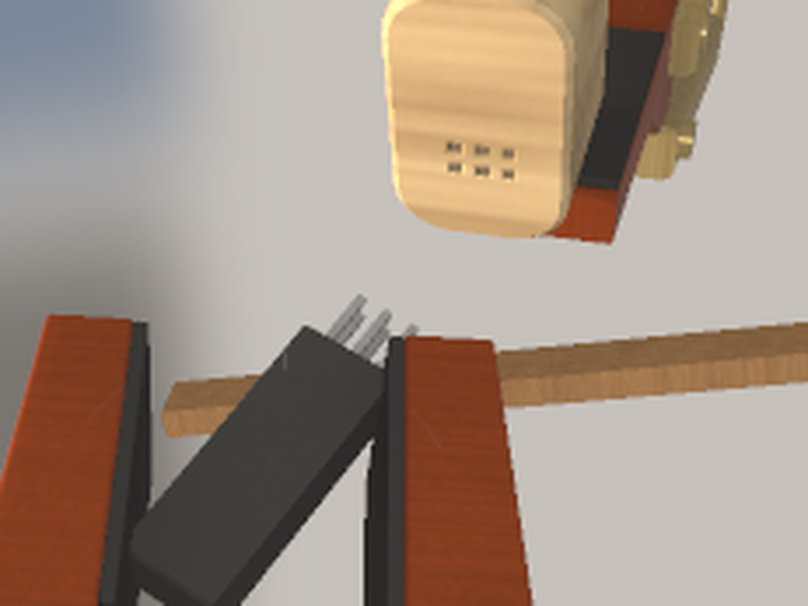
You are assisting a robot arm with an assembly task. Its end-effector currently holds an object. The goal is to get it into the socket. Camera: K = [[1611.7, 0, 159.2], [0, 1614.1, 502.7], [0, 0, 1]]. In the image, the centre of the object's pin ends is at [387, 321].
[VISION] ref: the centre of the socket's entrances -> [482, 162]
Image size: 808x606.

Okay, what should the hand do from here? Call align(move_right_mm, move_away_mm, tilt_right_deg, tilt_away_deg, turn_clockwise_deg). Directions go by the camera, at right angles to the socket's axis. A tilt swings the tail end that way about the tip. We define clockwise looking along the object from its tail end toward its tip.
align(3.1, 4.7, 17, -6, -9)

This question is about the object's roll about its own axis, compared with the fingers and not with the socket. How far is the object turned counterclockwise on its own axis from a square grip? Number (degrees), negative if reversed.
+3

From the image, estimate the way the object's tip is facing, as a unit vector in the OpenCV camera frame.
[0.60, -0.72, 0.34]

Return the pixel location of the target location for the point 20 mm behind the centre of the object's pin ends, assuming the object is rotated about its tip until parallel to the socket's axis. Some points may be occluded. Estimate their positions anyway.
[315, 519]

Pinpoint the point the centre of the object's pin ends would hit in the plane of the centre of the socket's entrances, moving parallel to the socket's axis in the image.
[462, 116]
